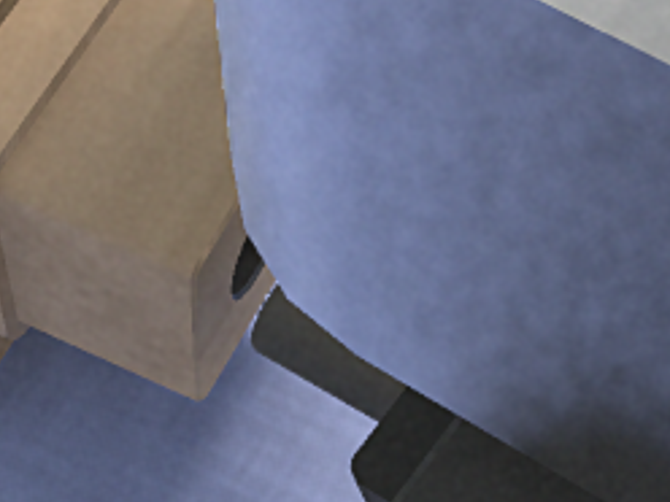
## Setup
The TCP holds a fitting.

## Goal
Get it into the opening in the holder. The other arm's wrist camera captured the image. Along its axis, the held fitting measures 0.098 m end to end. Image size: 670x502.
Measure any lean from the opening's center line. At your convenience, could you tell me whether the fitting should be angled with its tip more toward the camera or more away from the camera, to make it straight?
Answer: Toward
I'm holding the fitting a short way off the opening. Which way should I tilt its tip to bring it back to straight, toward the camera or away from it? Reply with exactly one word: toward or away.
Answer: toward
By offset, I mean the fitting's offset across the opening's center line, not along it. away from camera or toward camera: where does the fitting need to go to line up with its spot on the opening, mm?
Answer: away from camera, 8 mm
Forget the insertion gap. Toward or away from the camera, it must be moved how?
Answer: Away from the camera
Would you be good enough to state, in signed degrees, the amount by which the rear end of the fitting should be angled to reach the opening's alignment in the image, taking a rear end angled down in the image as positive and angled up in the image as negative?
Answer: -6°
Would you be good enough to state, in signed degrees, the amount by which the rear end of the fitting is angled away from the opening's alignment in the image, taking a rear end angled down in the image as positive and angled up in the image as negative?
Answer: +6°
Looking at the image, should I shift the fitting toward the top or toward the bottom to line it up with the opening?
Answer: Shift it toward the top of the image.
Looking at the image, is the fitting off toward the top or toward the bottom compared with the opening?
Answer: It's off toward the bottom of the image.
